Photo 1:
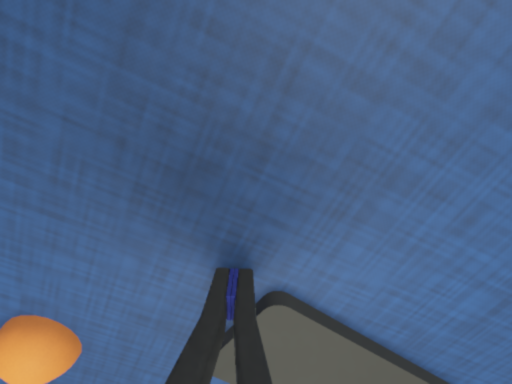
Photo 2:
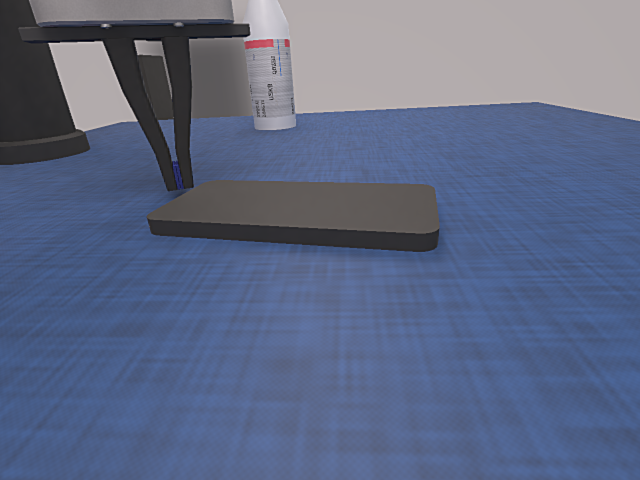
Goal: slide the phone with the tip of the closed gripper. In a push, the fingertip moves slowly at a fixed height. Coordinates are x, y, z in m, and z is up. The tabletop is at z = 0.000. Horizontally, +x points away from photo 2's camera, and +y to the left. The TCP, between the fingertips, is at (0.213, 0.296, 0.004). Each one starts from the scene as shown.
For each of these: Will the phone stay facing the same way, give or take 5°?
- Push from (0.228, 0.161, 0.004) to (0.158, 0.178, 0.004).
No.
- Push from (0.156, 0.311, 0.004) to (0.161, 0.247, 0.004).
Yes.
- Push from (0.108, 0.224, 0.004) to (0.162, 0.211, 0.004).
No.
